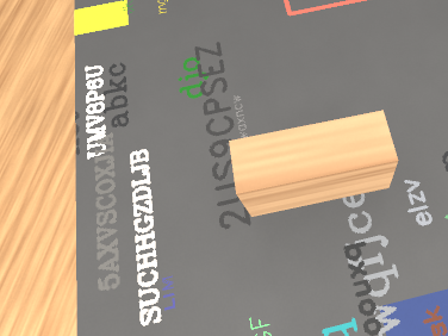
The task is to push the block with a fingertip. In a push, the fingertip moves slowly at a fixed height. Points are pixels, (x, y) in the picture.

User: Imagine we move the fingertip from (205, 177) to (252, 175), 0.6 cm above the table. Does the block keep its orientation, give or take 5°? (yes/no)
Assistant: yes
